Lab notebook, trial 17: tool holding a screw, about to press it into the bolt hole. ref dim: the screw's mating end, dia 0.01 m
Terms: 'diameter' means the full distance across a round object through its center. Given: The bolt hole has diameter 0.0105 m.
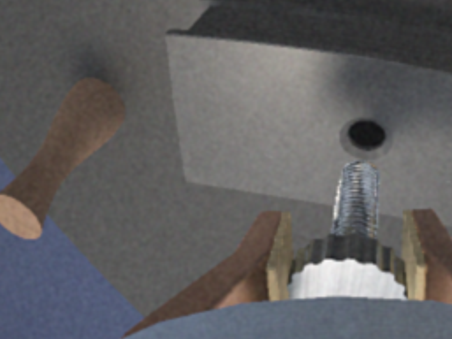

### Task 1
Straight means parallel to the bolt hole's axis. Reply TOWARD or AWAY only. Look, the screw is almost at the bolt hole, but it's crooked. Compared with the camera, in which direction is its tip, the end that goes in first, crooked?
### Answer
AWAY

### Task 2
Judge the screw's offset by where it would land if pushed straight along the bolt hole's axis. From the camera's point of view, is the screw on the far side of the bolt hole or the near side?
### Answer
The far side

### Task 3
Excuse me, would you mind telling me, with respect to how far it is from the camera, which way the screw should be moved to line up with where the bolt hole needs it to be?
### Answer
Nearer the camera

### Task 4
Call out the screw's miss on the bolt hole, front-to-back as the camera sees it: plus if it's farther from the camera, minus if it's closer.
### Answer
+1.8 mm

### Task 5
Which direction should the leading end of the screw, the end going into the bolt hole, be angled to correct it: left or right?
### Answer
right

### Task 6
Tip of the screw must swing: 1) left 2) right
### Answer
2
